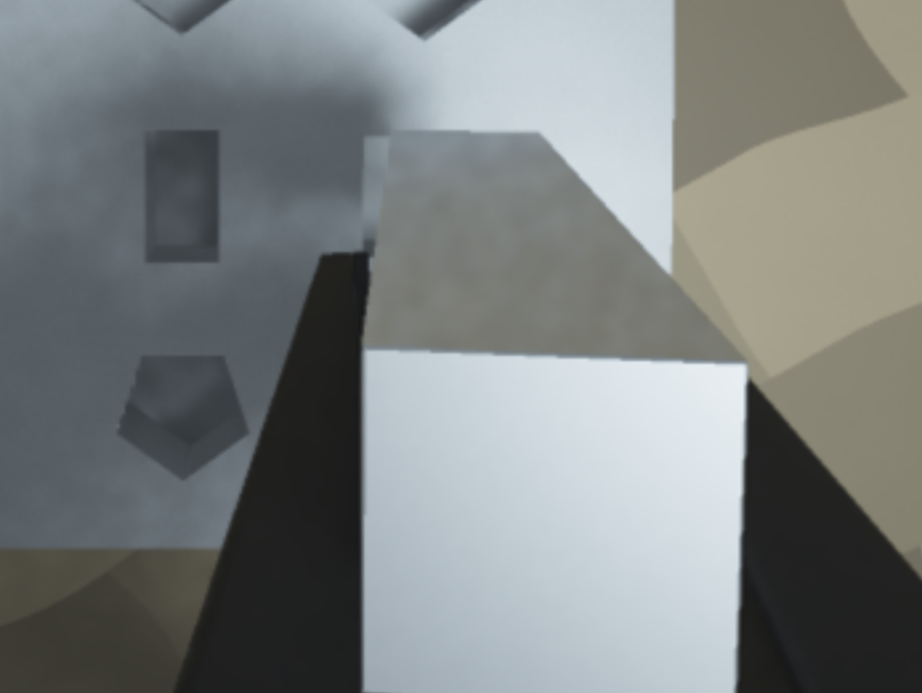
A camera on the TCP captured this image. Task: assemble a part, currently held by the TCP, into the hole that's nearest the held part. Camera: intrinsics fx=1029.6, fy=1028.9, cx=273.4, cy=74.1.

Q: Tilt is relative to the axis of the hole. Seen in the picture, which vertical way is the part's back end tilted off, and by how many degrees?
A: Down, 3.2°
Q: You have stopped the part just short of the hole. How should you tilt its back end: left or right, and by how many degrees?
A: Right, 7.5°
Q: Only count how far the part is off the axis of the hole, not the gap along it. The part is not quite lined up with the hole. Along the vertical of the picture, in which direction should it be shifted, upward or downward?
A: Downward
